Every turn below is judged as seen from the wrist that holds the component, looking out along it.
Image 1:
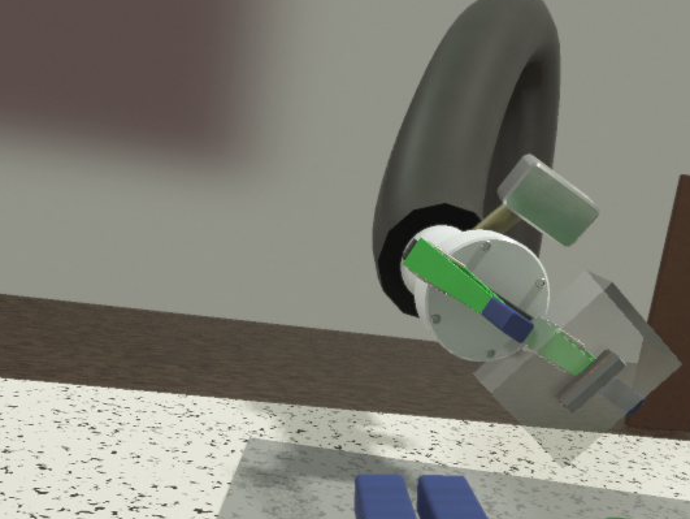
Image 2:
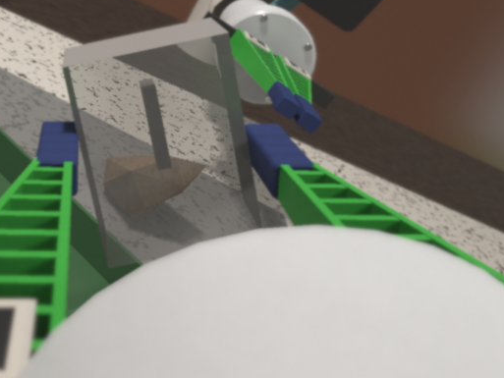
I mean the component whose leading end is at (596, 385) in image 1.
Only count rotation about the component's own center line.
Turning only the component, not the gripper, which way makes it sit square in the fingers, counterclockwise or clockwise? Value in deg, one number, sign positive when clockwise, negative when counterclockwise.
13
